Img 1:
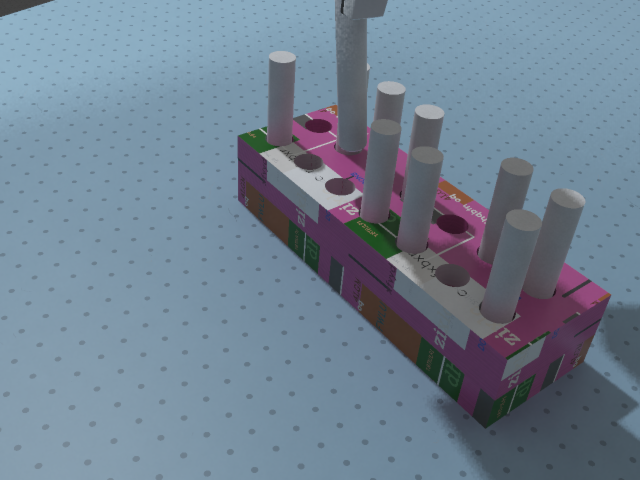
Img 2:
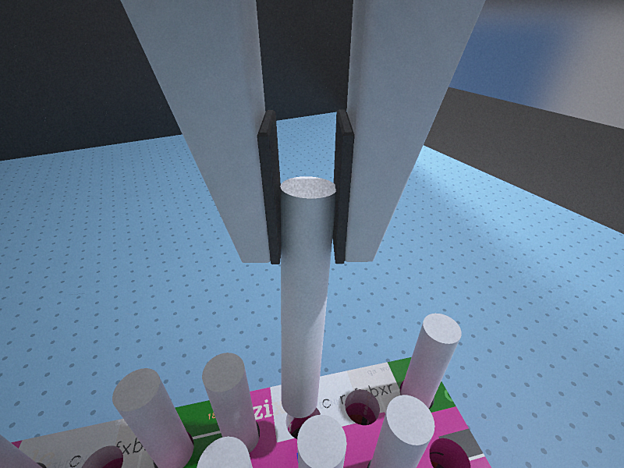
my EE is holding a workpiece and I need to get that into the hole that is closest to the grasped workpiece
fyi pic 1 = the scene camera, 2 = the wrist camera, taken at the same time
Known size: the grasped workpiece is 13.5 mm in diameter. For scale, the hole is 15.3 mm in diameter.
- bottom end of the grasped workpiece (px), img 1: (352, 145)
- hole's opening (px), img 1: (340, 186)
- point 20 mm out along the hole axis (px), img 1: (343, 152)
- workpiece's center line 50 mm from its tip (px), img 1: (351, 46)
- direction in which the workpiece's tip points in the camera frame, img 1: [0.03, 0.77, 0.63]
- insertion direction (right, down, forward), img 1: [-0.07, 0.77, 0.63]
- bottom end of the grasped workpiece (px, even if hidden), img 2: (299, 401)
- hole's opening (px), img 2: (303, 420)
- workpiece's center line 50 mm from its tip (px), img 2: (303, 299)
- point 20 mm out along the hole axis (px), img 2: (303, 396)
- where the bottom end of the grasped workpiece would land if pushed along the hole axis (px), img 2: (300, 430)
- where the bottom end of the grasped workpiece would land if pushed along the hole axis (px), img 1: (348, 186)

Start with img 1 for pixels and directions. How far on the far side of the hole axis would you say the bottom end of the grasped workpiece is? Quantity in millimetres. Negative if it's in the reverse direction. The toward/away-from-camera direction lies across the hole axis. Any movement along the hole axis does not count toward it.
0.6

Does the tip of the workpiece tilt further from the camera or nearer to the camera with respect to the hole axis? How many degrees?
further, 0.7°

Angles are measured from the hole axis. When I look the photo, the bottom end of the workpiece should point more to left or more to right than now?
left

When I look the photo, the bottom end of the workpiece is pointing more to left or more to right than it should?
right
